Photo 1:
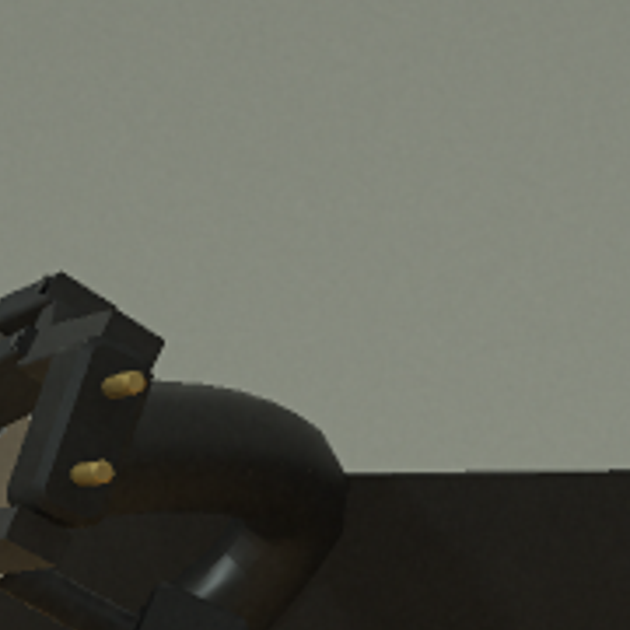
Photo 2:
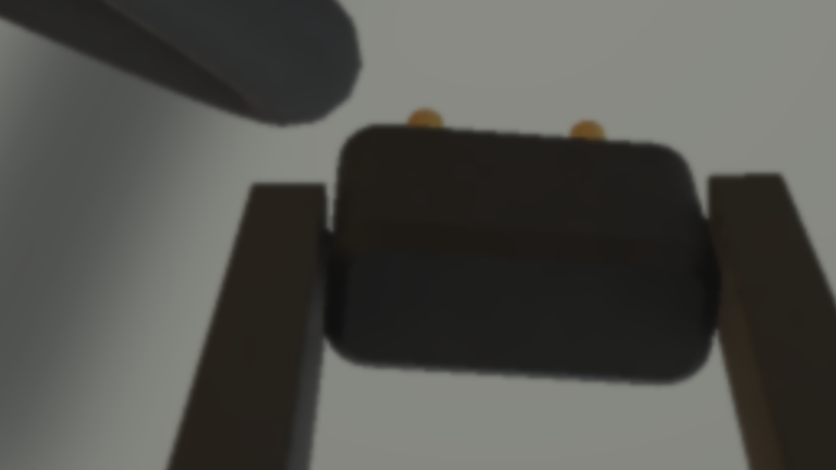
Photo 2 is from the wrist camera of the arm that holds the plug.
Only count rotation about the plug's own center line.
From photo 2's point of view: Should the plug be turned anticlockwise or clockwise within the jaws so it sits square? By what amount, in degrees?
6° anticlockwise
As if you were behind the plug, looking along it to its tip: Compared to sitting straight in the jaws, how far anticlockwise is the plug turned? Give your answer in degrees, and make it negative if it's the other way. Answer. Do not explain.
-6
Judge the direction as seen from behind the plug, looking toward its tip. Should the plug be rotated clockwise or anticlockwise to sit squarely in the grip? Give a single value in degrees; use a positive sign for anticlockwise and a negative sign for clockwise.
6
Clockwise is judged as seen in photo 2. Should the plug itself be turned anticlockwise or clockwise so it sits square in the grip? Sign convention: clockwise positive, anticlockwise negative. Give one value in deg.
-6
